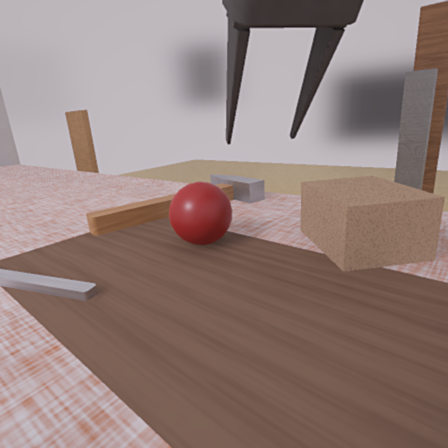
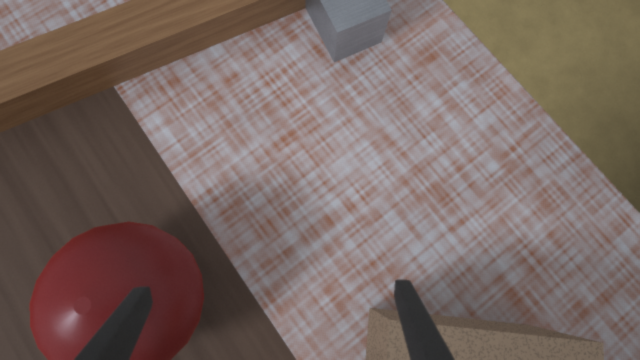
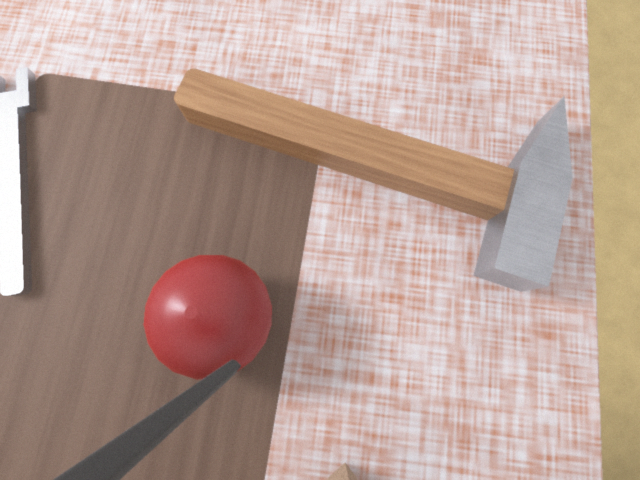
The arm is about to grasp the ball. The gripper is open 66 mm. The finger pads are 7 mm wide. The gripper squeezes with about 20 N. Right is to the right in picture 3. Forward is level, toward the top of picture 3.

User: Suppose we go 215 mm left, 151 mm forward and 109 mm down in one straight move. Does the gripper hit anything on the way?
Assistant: Yes
